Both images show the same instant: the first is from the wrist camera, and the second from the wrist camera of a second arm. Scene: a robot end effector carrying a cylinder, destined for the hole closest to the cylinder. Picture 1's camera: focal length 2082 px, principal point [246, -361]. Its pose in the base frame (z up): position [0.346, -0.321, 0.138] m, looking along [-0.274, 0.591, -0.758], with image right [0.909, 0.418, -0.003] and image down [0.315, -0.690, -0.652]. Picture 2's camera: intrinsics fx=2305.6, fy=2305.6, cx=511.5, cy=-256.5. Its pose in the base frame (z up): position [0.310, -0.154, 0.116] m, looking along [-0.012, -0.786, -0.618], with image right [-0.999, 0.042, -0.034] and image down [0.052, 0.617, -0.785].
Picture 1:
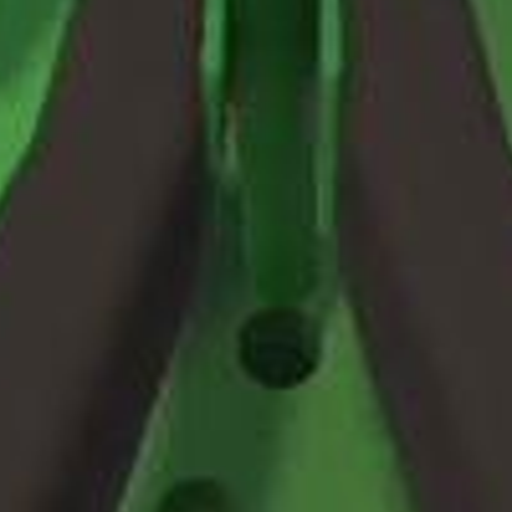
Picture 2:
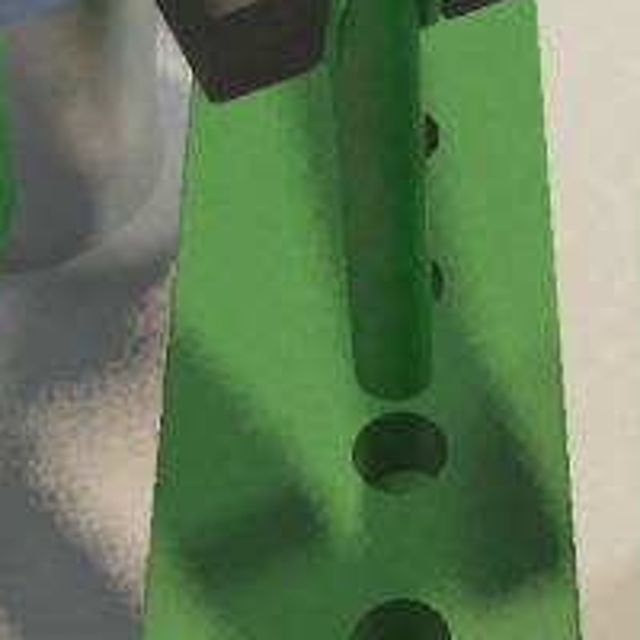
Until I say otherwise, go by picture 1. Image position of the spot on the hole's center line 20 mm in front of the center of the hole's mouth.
[282, 242]
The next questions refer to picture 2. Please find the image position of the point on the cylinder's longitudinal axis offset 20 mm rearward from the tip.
[382, 176]
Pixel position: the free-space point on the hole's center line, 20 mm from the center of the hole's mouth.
[381, 281]
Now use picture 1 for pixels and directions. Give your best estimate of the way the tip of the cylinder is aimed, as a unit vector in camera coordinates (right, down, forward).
[0.03, 0.65, 0.76]
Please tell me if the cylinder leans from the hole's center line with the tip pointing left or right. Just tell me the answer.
Right
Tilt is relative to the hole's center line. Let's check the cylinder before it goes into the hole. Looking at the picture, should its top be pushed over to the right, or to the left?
Right
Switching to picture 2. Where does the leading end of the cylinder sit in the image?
[395, 367]
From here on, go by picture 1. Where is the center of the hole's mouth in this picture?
[280, 346]
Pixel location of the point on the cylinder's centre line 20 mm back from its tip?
[278, 156]
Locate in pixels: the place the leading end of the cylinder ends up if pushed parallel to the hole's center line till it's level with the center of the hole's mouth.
[281, 331]
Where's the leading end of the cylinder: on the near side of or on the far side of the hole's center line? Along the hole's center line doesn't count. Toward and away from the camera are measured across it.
Far side
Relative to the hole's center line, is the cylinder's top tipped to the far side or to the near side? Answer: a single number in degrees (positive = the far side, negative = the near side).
0
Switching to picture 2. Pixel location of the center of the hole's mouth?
[399, 452]
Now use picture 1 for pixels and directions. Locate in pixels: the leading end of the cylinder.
[283, 271]
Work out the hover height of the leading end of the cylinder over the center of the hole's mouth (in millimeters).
11.8
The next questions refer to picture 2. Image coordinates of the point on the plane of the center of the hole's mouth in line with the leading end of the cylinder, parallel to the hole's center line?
[405, 465]
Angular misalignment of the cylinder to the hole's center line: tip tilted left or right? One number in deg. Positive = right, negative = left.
-1
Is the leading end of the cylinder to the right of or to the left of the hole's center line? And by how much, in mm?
0.3 mm right
